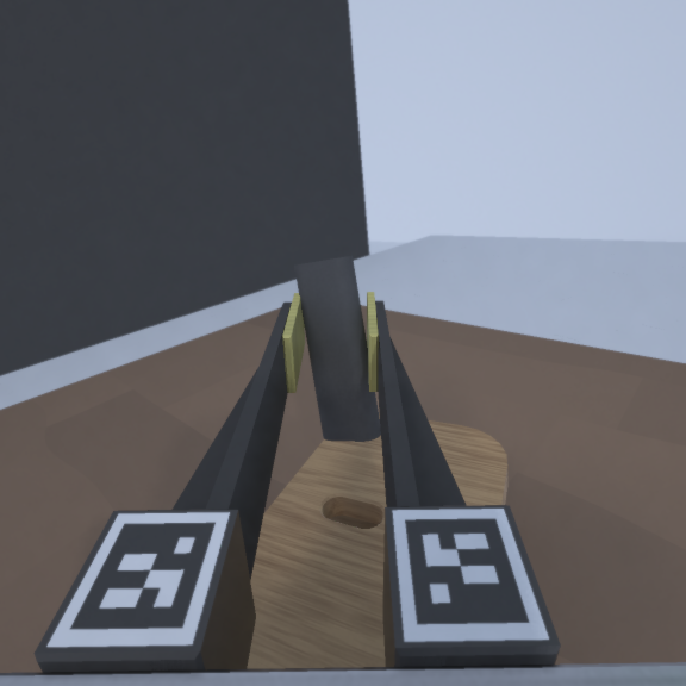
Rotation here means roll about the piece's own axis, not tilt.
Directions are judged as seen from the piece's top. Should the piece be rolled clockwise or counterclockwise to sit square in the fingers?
counterclockwise
